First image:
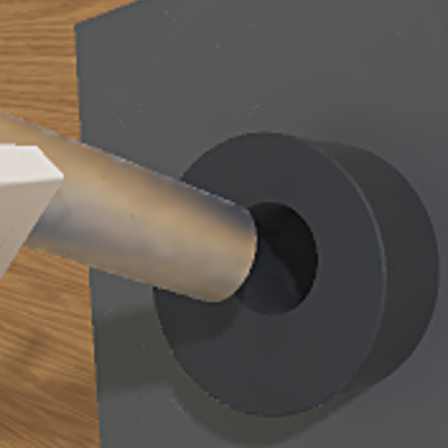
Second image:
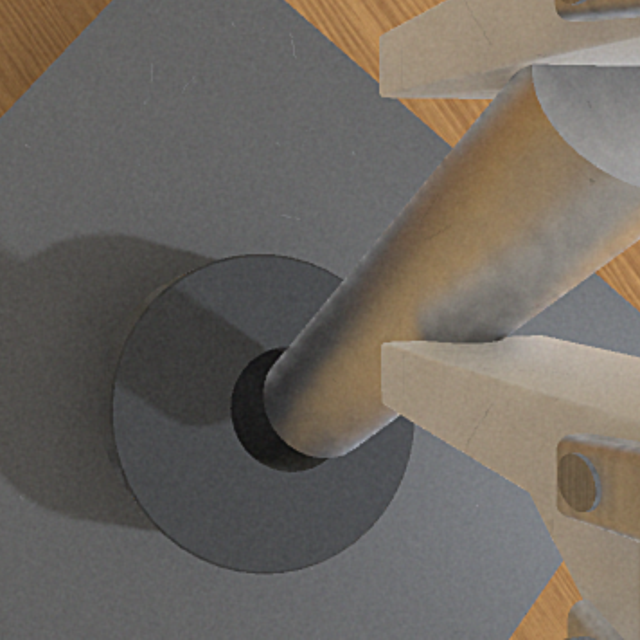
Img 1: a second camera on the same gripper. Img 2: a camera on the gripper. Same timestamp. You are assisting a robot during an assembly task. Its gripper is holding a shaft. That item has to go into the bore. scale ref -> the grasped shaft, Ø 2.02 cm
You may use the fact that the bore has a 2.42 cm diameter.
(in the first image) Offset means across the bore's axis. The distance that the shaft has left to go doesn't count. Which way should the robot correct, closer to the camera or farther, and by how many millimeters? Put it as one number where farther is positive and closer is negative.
-1.1 mm
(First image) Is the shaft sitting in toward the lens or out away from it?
out
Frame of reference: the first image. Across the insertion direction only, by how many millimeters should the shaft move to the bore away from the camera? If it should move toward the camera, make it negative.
-1.1 mm
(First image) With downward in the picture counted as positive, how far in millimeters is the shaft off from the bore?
-1.9 mm
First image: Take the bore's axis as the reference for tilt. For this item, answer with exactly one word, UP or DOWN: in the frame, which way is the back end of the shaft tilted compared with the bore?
UP
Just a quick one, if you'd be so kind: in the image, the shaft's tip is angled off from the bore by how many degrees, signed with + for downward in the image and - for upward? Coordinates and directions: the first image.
+17.3°
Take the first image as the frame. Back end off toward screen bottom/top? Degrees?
Toward screen top, 17.3°
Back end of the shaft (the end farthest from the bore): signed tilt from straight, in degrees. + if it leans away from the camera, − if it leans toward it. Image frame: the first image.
12.6°
